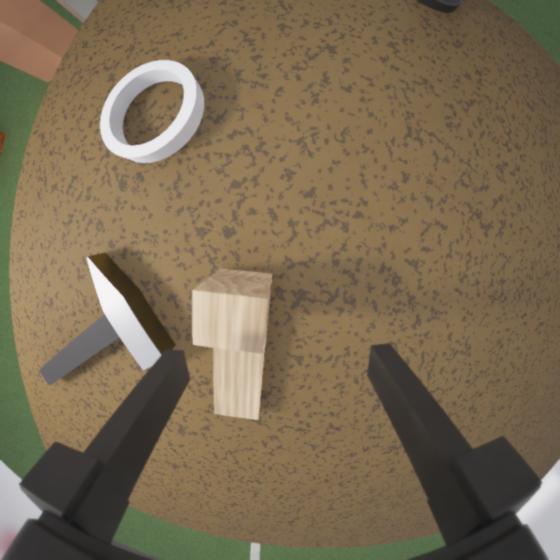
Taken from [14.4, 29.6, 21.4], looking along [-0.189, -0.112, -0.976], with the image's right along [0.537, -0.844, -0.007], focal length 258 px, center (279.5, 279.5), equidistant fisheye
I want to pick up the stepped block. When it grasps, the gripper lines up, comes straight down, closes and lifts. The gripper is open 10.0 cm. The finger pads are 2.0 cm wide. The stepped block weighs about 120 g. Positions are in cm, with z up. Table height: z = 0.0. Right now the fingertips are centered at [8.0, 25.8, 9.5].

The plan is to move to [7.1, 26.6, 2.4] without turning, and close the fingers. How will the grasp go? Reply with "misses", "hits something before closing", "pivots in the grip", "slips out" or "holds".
holds

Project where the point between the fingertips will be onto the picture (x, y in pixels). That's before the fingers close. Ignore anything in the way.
[263, 322]
